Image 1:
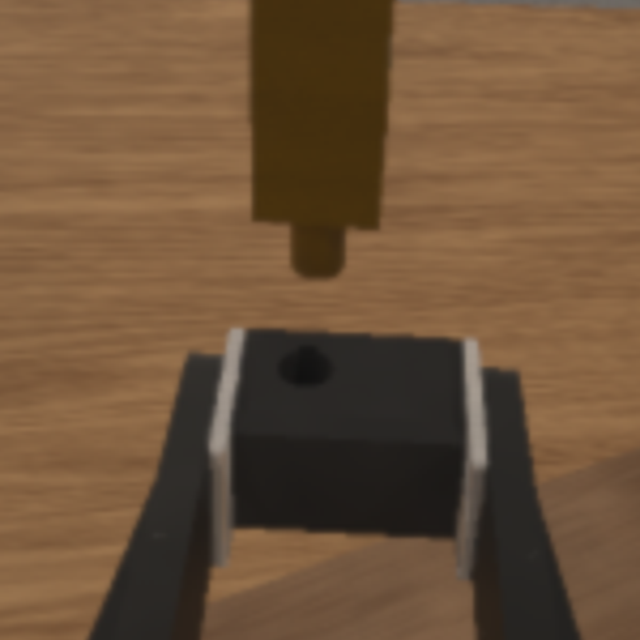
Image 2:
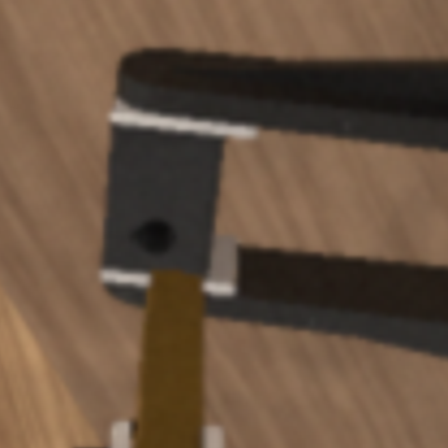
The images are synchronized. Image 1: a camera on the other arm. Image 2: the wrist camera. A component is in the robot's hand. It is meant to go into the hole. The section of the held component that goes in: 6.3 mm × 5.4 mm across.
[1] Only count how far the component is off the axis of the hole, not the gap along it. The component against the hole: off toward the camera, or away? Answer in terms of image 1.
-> toward the camera
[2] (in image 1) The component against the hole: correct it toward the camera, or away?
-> away
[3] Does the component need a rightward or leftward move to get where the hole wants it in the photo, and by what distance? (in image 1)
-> Leftward, 1.0 mm
